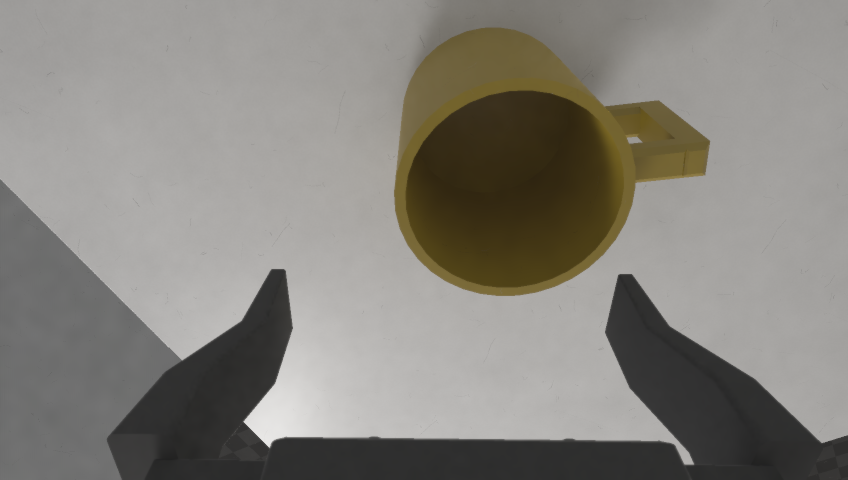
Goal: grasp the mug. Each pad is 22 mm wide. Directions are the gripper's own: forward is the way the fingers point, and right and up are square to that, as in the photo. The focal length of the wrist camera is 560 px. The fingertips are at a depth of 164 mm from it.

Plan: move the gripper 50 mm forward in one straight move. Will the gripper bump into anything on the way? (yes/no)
yes

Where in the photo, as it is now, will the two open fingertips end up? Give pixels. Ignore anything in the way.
(317, 219) and (572, 223)

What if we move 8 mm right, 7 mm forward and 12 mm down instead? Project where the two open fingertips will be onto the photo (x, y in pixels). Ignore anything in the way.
(323, 317) and (623, 321)
